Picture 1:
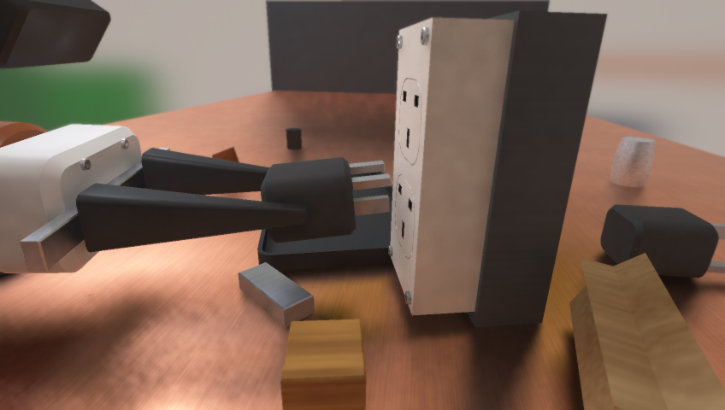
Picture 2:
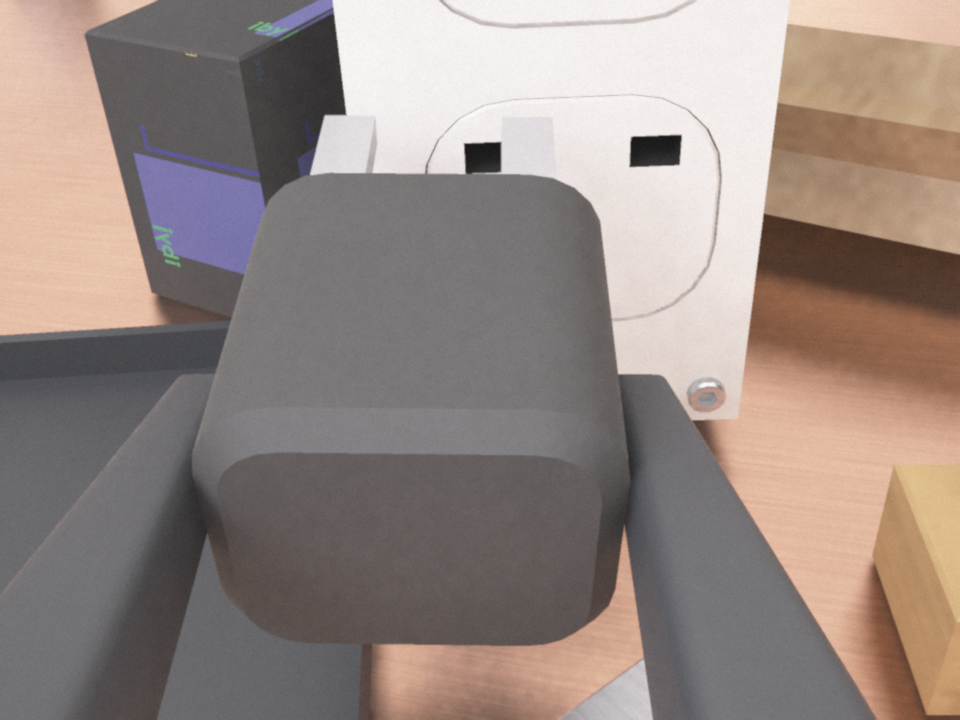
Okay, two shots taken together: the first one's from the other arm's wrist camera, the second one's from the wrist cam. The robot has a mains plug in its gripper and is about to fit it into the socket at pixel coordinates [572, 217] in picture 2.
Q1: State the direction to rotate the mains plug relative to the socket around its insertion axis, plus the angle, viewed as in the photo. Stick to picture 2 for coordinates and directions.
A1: counterclockwise, 2°
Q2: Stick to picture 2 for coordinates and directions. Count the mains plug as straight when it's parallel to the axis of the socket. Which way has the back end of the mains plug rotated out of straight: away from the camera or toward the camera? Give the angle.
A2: Away from the camera, 6°
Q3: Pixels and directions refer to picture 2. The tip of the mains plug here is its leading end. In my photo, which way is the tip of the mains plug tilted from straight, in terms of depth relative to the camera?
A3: Toward the camera
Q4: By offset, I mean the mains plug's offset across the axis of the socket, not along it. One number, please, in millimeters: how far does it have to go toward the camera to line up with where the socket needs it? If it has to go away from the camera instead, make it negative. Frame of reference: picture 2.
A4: -7 mm
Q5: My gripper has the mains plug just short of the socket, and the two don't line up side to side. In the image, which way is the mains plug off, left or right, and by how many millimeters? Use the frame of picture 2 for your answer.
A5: Left, 17 mm
